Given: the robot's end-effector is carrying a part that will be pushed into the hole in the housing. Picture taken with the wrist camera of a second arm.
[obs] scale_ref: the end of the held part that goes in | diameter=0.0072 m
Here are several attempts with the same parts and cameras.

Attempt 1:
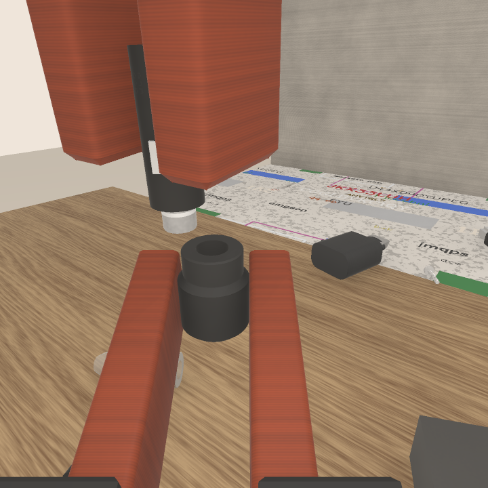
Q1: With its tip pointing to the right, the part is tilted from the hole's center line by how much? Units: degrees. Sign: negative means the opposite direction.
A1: 1
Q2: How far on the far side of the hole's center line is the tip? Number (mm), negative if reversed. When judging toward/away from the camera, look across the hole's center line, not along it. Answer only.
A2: -8
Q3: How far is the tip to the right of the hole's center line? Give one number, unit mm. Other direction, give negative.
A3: -7
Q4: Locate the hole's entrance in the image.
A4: (212, 247)
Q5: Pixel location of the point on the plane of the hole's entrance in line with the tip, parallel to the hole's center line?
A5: (183, 266)

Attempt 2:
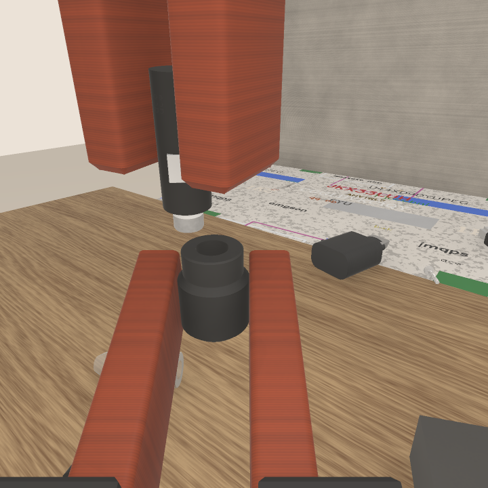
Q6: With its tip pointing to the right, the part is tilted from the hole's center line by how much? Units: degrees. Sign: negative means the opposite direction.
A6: 0
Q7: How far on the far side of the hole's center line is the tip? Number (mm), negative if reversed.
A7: 1
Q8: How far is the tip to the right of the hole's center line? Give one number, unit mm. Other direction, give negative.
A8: -5
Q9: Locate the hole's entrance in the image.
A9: (212, 247)
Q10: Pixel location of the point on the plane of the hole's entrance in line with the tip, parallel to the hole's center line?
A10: (190, 247)

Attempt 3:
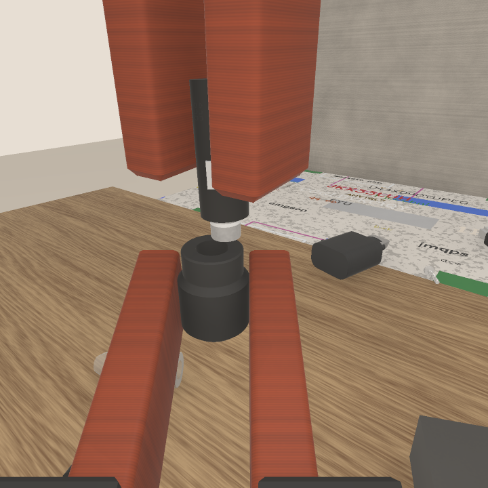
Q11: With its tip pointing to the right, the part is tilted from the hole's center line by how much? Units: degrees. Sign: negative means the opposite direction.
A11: 2
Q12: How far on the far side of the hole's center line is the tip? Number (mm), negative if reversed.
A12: -1
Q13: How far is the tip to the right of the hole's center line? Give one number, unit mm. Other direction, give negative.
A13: 4
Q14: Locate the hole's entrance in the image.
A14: (212, 247)
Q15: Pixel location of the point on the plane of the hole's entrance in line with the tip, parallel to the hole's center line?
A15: (226, 249)
